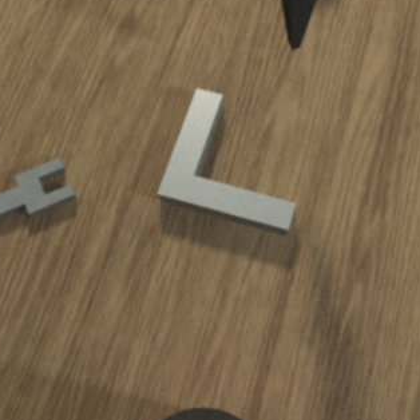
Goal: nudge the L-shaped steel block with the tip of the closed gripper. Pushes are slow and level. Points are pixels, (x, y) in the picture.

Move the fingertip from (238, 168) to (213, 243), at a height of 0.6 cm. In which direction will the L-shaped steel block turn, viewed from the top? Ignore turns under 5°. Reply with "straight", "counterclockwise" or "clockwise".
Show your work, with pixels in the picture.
In the picture, it goes mostly down.
The center of mass is at (213, 173).
The push's line passes right of the center of mass.
Pushing down, right of the center of mass, turns it clockwise.
Answer: clockwise
